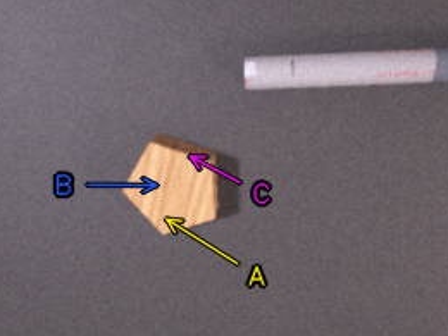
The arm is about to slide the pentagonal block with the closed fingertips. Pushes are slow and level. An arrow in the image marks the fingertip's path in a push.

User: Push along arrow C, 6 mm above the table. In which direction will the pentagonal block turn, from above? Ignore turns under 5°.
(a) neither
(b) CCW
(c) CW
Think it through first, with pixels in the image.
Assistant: The push goes from [239, 182] to [190, 156].
In the image, it goes mostly left.
The center of mass is at [175, 185].
The push's line passes above the center of mass.
Pushing left, above the center of mass, turns it counterclockwise.
Answer: b
